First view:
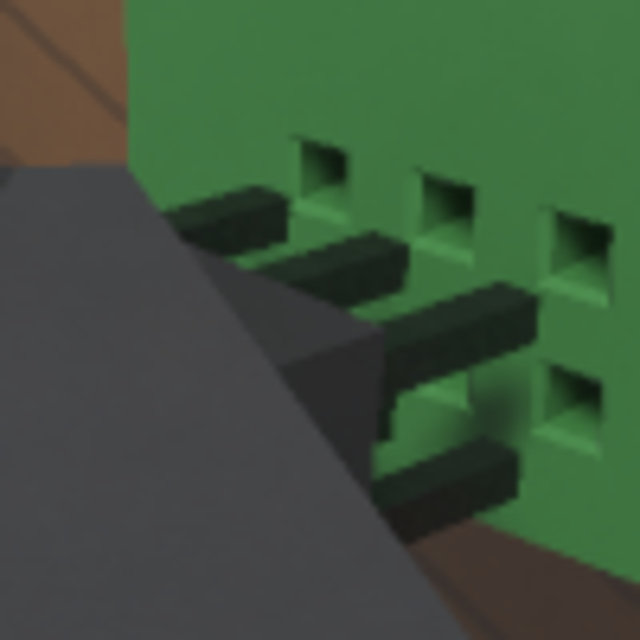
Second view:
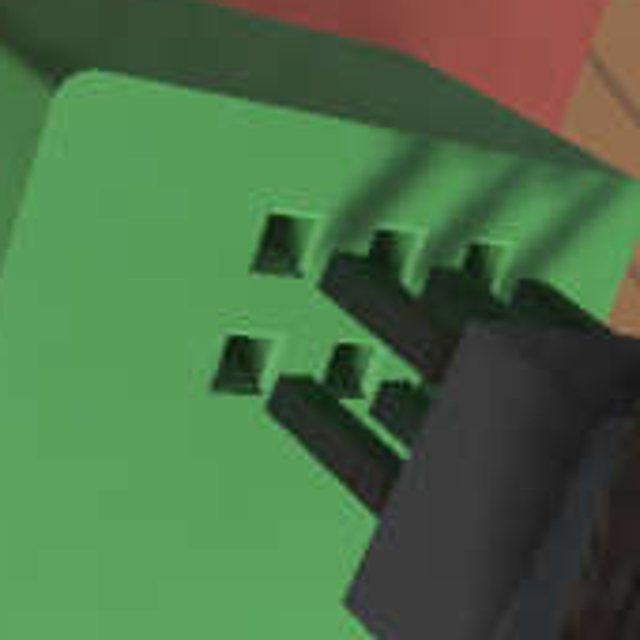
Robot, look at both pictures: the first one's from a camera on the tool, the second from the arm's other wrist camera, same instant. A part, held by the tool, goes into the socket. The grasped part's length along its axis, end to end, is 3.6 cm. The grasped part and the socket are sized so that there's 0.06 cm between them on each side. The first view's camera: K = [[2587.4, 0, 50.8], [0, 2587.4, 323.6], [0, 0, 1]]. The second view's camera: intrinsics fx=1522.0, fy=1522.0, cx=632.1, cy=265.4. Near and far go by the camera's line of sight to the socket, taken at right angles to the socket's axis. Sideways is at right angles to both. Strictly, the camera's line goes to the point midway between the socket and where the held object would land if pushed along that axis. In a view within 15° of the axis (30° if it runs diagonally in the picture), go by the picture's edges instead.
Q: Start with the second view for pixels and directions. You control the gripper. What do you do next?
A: Tilt the part's tail end 5 deg closer to the camera, pivoting on its leading end. Twist it 2 deg counterclockwise, as seen from its tail end. Move the part 1.3 mm farther from the camera. Then slide it straight in.
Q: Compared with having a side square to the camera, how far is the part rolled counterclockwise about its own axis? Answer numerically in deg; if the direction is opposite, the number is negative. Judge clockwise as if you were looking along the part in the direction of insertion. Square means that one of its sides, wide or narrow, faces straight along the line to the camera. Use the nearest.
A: 24
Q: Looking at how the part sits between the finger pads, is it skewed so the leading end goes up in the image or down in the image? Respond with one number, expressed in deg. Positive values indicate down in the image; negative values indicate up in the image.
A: -4
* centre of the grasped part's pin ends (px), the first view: (383, 335)
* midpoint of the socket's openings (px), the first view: (438, 290)
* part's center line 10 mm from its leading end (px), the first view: (287, 369)
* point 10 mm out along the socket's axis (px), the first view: (354, 331)
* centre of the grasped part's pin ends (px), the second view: (413, 340)
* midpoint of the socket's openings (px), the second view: (372, 313)
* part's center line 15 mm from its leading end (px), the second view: (515, 425)
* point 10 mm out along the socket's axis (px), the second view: (432, 359)
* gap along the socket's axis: 7.9 mm
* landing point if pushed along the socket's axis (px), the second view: (366, 305)
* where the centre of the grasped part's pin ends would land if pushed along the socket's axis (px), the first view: (449, 303)
